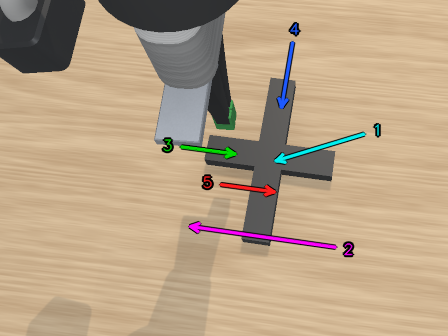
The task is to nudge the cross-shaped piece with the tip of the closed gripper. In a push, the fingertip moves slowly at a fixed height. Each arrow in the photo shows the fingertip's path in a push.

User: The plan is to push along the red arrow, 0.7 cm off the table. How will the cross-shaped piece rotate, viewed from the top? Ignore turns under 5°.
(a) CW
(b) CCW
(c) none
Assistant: b
